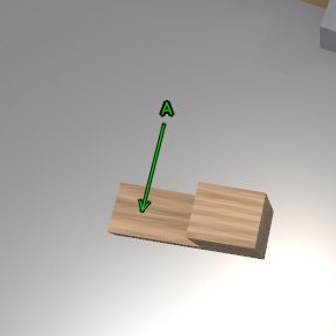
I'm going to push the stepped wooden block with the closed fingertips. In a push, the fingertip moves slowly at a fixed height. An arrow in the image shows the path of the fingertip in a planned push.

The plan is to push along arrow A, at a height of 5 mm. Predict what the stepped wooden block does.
It slides, and turns counterclockwise by about 30° (seen from above).
